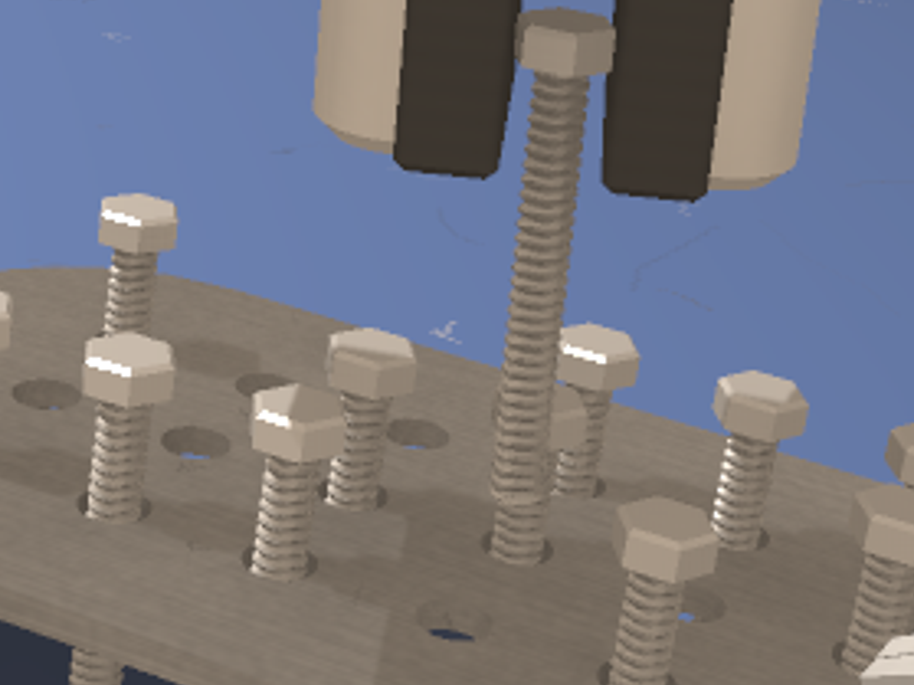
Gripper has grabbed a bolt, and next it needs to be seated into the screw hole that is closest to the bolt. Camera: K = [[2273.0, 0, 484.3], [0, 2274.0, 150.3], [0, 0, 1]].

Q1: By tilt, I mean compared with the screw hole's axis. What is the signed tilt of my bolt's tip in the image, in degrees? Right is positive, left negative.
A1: 3°
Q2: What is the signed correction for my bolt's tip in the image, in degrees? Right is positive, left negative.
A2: -3°
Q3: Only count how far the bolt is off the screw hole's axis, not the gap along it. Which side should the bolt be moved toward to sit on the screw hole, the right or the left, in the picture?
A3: left
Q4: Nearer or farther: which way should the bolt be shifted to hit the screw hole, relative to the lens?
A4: Nearer
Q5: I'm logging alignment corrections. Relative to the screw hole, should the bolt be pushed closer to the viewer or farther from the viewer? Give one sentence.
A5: It should be pushed closer to the viewer.
